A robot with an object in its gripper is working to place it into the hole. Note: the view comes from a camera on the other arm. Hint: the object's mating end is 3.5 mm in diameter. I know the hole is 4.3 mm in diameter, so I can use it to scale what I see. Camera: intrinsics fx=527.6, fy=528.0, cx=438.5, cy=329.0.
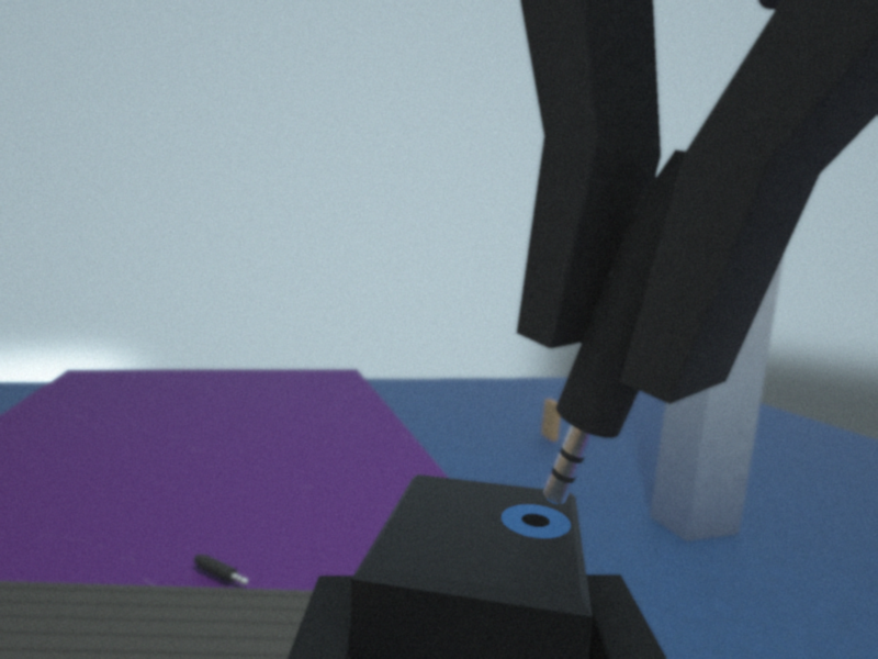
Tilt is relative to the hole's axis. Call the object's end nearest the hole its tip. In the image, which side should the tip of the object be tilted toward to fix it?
Right
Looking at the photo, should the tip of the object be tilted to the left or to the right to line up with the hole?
To the right.
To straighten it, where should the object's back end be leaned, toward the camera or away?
It should be leaned away from the camera.
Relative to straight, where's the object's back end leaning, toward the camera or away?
It's leaning toward the camera.
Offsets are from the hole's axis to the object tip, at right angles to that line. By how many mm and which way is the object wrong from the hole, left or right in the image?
2.3 mm right
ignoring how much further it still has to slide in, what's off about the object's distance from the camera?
it's too far
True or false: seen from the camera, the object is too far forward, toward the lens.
False
